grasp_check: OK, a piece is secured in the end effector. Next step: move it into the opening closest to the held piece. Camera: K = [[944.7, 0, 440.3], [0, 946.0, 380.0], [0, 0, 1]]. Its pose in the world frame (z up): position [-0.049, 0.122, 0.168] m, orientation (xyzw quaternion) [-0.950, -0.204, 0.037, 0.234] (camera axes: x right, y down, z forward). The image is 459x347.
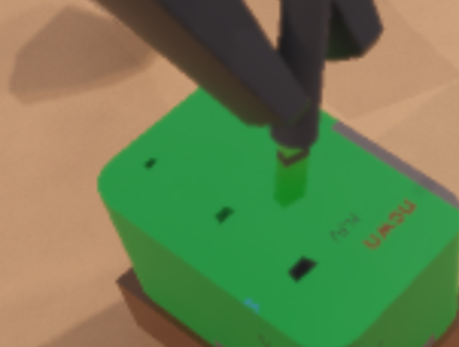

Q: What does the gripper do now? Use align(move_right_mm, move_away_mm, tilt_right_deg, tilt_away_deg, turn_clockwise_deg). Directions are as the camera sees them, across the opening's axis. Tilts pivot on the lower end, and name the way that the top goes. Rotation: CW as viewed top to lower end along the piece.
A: align(0.0, 0.0, -12, -9, -5)
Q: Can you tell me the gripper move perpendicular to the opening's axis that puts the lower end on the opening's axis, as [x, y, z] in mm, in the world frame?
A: [0.0, 0.0, 0.0]
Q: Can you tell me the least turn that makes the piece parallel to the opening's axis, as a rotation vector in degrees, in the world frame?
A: [15, -4, 0]
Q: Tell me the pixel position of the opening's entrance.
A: (301, 268)
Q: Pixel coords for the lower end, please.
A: (288, 198)
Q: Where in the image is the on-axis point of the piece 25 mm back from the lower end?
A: (302, 38)
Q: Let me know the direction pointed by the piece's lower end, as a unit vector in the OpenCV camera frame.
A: [-0.19, 0.62, 0.76]
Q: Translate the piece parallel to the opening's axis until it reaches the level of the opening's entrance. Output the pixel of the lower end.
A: (301, 268)
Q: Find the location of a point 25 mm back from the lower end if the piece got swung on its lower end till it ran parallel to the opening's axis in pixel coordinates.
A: (262, 62)
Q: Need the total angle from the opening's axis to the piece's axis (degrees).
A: 15.2°
